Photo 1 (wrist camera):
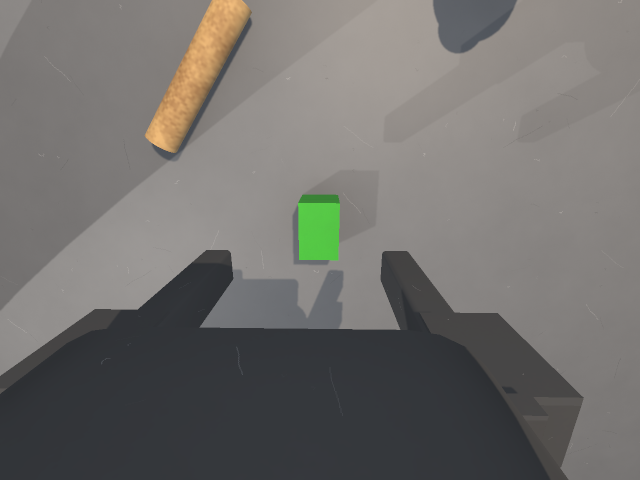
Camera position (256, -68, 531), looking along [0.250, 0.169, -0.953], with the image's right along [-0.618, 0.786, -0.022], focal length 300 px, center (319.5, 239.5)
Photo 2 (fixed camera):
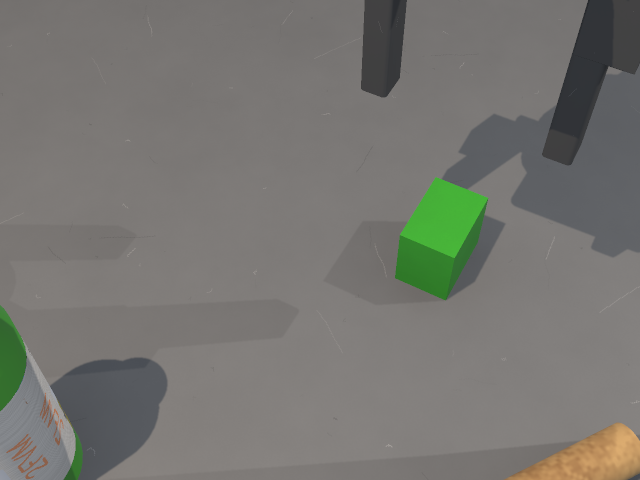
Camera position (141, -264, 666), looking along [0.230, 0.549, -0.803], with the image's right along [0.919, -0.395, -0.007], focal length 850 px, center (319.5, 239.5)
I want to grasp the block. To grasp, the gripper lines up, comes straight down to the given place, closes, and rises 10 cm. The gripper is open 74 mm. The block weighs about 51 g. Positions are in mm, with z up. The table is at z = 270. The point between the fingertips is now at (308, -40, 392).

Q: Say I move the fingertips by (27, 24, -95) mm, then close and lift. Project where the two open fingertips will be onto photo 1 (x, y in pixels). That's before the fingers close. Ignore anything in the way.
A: (272, 261) and (360, 262)

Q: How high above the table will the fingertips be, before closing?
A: 27 mm

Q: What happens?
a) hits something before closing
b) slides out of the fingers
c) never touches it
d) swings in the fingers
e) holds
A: b

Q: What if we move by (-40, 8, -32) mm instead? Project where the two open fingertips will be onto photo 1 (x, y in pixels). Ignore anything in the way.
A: (299, 202) and (428, 202)

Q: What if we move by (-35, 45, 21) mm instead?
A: (350, 284) and (522, 285)

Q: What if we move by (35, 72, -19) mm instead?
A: (306, 358) and (424, 360)

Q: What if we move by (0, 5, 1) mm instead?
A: (240, 271) and (388, 272)

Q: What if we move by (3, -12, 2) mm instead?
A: (208, 257) and (358, 258)

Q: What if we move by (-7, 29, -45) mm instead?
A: (295, 256) and (409, 257)

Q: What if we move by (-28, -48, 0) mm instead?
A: (178, 159) and (341, 159)

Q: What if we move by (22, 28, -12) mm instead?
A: (259, 312) and (387, 313)
